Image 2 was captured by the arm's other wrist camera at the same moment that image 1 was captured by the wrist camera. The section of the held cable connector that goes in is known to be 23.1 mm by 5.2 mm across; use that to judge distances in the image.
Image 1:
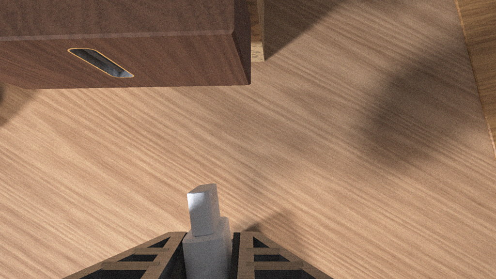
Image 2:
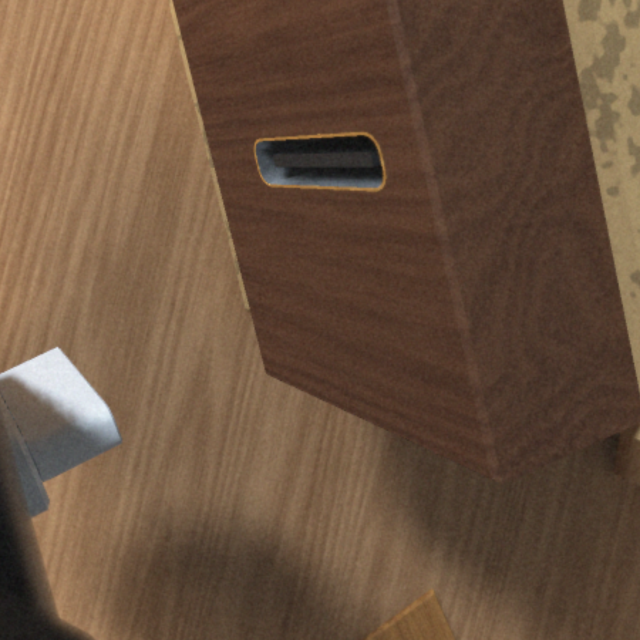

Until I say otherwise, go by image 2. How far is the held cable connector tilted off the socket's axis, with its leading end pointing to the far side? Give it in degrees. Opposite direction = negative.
-5
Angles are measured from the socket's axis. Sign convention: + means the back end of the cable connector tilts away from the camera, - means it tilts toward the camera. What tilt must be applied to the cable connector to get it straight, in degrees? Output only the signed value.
-5
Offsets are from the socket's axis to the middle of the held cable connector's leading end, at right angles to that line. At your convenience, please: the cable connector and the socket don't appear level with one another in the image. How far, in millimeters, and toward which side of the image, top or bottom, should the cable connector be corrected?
Toward the top, 16.4 mm
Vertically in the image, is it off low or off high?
Low
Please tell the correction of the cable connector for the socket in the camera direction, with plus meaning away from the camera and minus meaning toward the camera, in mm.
-18.2 mm
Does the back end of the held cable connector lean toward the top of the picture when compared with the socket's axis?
No
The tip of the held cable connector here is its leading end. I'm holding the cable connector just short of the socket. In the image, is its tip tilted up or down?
Up
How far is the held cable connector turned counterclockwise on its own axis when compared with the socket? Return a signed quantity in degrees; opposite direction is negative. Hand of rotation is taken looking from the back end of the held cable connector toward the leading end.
-5
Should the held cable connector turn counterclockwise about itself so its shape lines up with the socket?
Yes
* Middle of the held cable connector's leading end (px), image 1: [203, 187]
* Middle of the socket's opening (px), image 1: [104, 64]
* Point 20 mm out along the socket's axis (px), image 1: [102, 150]
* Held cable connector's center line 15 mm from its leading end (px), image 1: [210, 246]
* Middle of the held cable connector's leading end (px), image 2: [87, 390]
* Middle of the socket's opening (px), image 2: [312, 162]
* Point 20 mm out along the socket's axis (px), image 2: [151, 213]
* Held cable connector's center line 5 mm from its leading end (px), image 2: [50, 407]
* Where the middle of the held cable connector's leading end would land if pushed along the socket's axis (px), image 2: [289, 315]
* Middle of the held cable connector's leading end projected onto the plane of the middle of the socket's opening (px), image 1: [204, 76]
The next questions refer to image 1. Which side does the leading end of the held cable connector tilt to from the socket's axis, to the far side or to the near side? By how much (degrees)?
1° to the near side
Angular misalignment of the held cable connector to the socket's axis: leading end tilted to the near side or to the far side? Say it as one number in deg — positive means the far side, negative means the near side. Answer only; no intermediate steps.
-1
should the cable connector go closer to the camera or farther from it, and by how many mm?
closer to the camera, 6.0 mm
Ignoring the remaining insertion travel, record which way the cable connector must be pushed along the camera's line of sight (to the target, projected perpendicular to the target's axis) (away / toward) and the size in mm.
Toward, 6.0 mm
